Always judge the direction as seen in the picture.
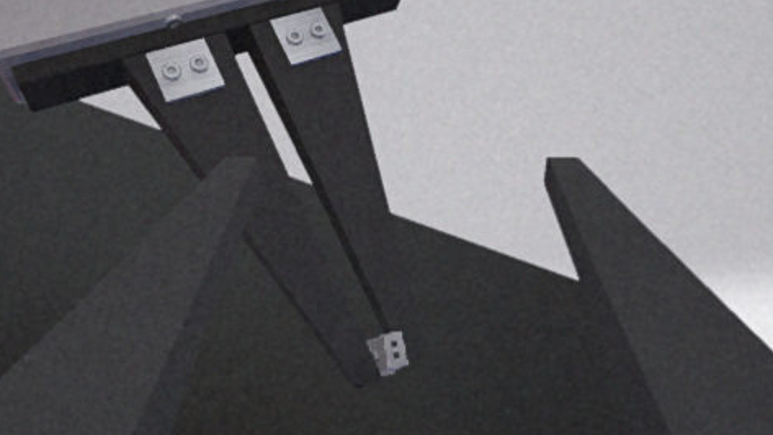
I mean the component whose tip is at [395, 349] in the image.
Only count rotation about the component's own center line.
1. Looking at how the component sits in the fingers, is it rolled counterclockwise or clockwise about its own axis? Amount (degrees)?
15 degrees clockwise
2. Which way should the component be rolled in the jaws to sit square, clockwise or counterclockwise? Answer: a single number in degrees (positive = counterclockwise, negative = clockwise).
15
